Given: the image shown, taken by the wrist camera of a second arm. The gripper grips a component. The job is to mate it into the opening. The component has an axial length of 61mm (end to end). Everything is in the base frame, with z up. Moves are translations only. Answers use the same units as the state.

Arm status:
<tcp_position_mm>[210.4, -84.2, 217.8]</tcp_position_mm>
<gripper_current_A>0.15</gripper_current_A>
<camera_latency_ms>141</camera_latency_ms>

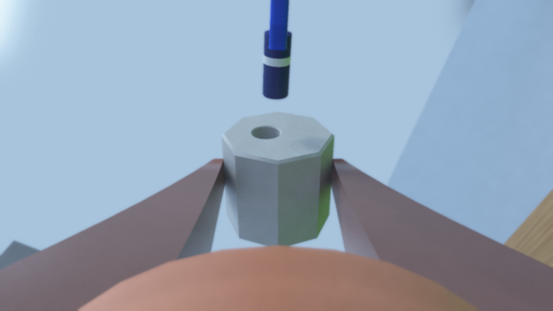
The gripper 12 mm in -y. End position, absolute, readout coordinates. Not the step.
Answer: [210.4, -96.2, 217.8]
